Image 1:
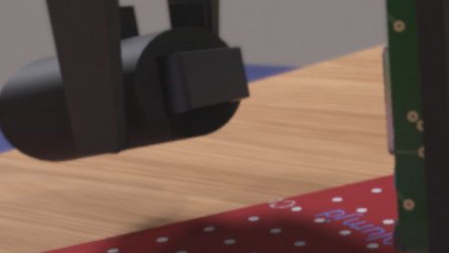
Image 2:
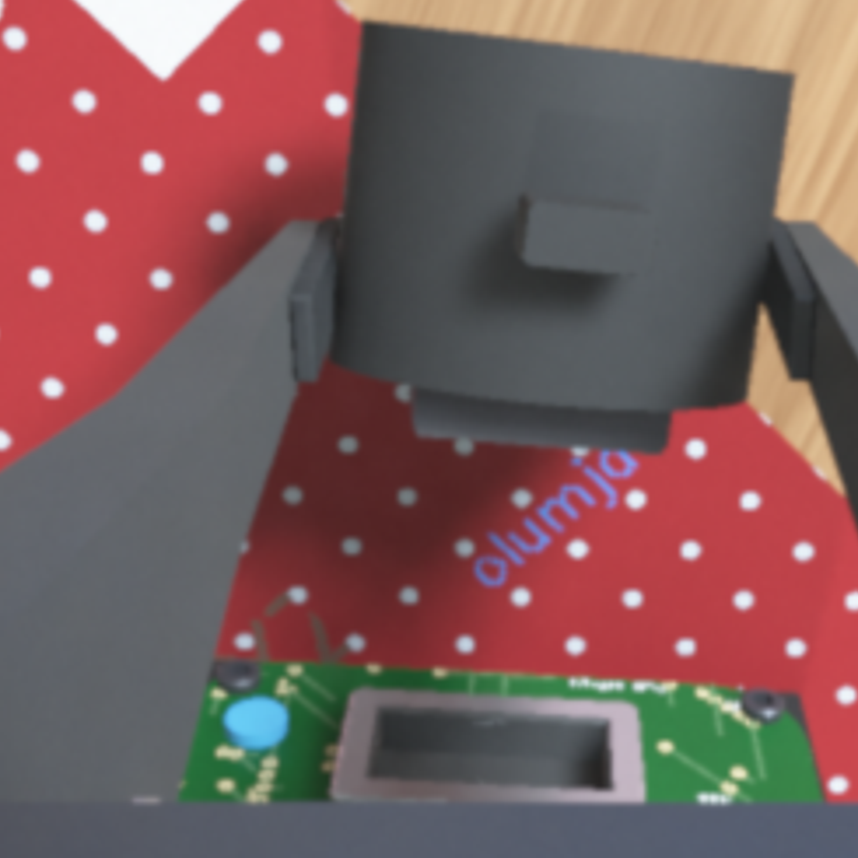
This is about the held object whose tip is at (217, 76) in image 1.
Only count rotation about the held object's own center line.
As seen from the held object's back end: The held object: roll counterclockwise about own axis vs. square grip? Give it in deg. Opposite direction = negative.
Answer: 8
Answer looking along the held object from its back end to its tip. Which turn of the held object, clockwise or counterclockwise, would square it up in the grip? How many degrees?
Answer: Clockwise, 8 deg
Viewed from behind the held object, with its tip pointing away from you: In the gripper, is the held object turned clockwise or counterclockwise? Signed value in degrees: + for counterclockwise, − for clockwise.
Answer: 8
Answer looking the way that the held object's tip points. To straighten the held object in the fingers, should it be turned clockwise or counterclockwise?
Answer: Clockwise
